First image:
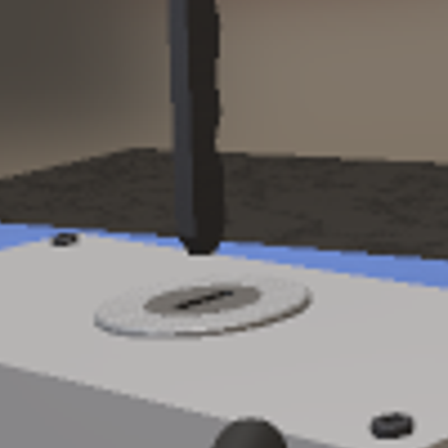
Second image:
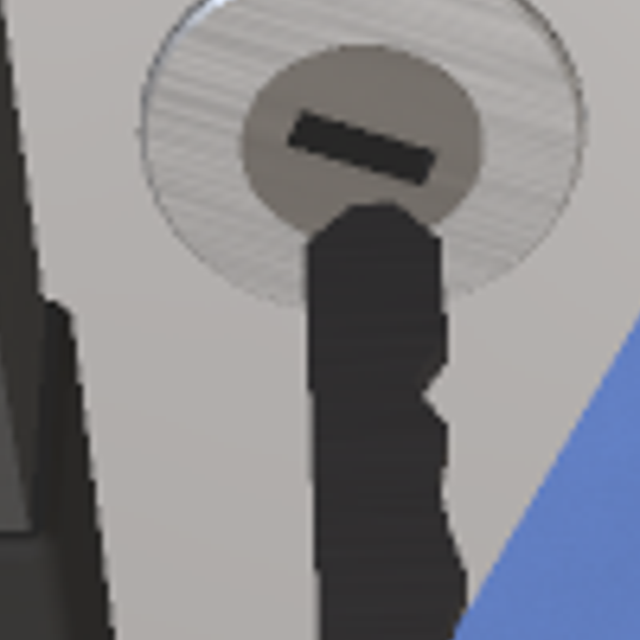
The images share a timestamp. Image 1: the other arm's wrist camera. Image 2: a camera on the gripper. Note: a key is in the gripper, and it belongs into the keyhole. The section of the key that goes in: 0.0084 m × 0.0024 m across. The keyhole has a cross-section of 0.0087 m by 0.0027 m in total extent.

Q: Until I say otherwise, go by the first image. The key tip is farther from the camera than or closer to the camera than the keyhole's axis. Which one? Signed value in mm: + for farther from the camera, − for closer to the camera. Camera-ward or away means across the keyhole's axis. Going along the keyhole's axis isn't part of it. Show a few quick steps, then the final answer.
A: The first image: leading end at [203, 253], keyhole at [203, 300]
The second image: leading end at [374, 218], keyhole at [362, 148]
Let g be the gap along the axis, d the offset away from the first image's camera, and s the offset to the right in the first image
s ≈ 0.5 mm
In the first image it looks 5.6 mm out along the axis: 0.97 g + 0.24 d = 5.6
In the second image it looks 0.6 mm across the axis (right is positive): 0.87 d + 0.49 s = 0.6
Solving: g = 5.7 mm, d = 0.4 mm
Answer: 0.4

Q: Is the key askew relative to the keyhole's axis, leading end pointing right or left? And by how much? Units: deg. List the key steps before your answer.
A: Leading end at [203, 253]
20 mm back along its center line: [197, 89]
If it were straight, that would be at [186, 89]
The difference has a component of 11.4 px right
At about 8.59 px/mm, that's 11.4 / 8.59 = 1.3 mm
Its tail end leans asin(1.3 / 20) = 4° that way, so its leading end points left
Answer: 4° left

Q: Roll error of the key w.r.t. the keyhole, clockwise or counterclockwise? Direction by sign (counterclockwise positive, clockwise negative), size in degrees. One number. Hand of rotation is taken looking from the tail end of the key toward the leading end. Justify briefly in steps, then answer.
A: Across its leading end, its midline runs from [194, 252] to [212, 254]
Matched to the keyhole, that would run from [196, 251] to [209, 254]
So it's rolled about 21° counterclockwise
Answer: 21

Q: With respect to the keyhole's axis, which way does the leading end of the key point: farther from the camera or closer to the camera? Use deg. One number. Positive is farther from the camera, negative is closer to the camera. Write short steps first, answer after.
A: If it were straight, the key would be seen about 78° from end-on
It's seen about 77° from end-on
Its tail end leans 78 - 77 = 1° closer to the camera, so its leading end points farther from the camera
Answer: 1

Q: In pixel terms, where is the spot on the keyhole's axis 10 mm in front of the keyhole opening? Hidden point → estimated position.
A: [195, 220]

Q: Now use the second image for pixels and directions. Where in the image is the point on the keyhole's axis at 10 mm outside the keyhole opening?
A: [365, 267]

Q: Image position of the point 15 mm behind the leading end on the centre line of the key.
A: [384, 418]

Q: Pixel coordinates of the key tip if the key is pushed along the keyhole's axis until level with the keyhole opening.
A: [373, 151]

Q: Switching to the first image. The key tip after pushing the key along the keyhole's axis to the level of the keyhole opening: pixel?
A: [208, 298]
